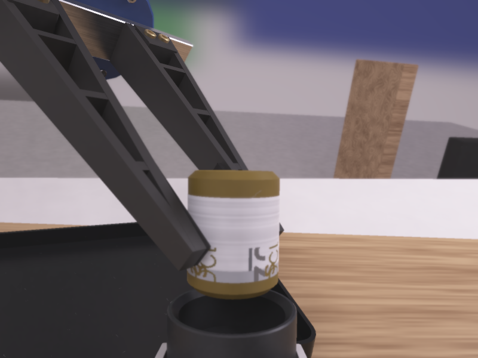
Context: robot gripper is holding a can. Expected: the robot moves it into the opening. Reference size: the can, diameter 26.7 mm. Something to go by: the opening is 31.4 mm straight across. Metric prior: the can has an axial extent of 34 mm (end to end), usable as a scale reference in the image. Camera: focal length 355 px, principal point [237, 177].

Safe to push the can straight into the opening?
Yes. It's lined up and straight, so guide it straight in.

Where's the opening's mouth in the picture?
[232, 305]

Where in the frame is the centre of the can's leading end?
[232, 284]

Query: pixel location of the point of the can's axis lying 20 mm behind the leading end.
[233, 217]

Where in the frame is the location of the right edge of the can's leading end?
[270, 285]

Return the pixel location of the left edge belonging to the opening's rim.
[179, 304]

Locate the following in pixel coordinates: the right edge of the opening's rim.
[285, 305]

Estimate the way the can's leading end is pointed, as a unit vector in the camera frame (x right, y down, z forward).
[-0.01, 1.00, 0.04]

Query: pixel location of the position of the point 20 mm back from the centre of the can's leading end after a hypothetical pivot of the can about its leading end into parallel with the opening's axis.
[233, 217]

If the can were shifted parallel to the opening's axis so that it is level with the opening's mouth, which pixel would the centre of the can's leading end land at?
[232, 305]
